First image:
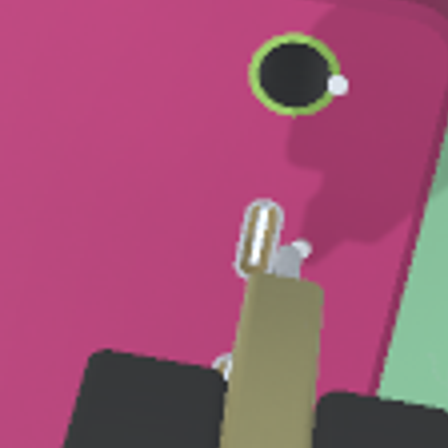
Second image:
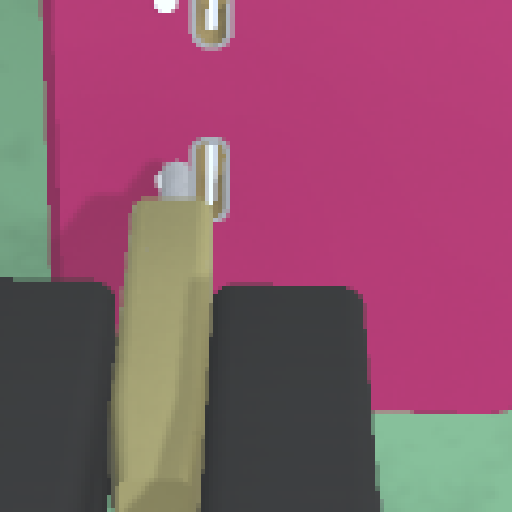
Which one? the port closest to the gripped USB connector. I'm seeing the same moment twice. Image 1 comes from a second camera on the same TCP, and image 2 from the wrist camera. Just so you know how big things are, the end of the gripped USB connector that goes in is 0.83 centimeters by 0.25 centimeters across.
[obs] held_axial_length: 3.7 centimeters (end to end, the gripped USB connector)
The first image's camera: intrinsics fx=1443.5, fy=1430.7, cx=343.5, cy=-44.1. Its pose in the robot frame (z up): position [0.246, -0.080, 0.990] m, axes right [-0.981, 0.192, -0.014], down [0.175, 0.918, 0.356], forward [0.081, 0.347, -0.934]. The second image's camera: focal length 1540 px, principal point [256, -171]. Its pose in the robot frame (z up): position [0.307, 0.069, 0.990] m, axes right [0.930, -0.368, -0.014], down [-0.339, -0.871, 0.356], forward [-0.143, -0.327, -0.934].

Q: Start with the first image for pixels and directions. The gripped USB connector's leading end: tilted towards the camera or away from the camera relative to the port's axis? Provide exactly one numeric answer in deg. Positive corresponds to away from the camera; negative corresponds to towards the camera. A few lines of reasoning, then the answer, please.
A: Leading end at [283, 279]
20 mm back along its center line: [266, 410]
If it were straight, that would be at [270, 413]
The difference has a component of 3.0 px towards the camera
At about 9.69 px/mm, that's 3.0 / 9.69 = 0.3 mm
Its rear end leans asin(0.3 / 20) = 1° that way, so its leading end points away from the camera
So: 1
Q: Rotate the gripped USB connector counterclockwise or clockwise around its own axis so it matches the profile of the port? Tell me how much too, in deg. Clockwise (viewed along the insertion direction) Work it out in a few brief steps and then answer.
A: Across its leading end, its midline runs from [270, 277] to [296, 282]
Matched to the port, that would run from [270, 277] to [296, 282]
So it's rolled about 0°
So: 0°
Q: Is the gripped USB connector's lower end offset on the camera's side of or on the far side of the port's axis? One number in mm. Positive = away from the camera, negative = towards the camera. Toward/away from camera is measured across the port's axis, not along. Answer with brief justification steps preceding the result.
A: The first image: leading end at [283, 279], port at [259, 240]
The second image: leading end at [176, 197], port at [210, 179]
Let g be the gap along the axis, d the offset away from the first image's camera, and s the offset to the right in the first image
s ≈ 2.8 mm
In the first image it looks 3.4 mm out along the axis: 0.54 g + 0.84 d - 0.02 s = 3.4
In the second image it looks 1.8 mm out along the axis: 0.56 g - 0.82 d + 0.12 s = 1.8
Solving: g = 4.4 mm, d = 1.3 mm
So: 1.3
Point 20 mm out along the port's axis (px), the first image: [243, 365]
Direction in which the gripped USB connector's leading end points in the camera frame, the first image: [0.03, -0.34, 0.94]
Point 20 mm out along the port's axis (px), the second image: [199, 318]
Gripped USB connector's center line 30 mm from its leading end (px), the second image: [159, 440]
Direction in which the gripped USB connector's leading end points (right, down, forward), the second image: [-0.01, -0.37, 0.93]
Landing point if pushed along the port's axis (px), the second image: [179, 170]
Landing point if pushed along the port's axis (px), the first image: [285, 254]
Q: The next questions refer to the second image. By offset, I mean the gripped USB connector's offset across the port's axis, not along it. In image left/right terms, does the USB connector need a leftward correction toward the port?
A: No
